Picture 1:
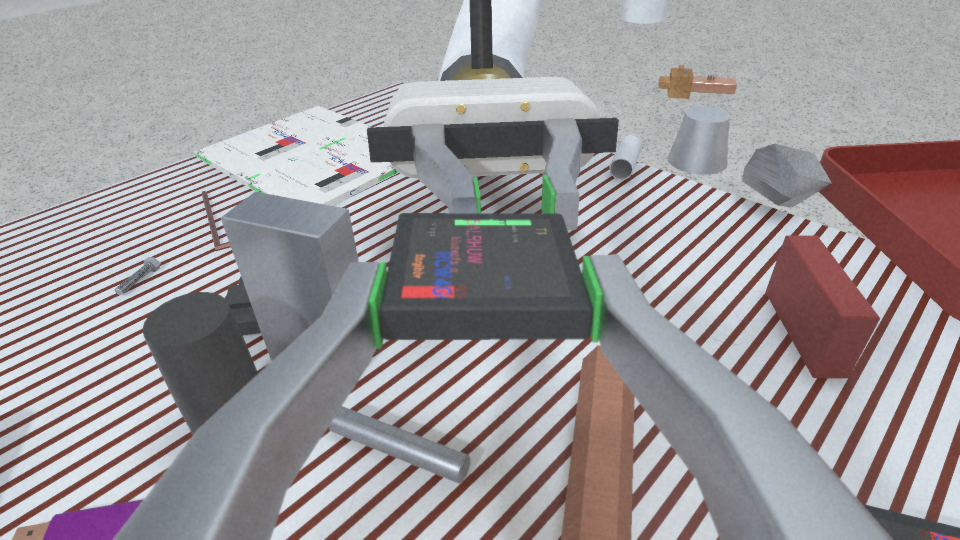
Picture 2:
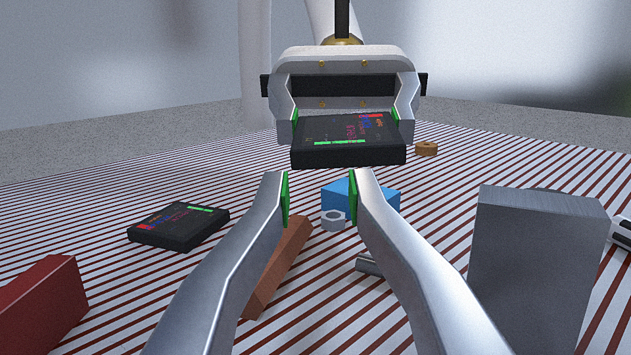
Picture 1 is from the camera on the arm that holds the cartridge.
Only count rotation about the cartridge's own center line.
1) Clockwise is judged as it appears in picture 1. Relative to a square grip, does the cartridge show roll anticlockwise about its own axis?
No
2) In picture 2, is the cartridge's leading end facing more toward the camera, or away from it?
Toward
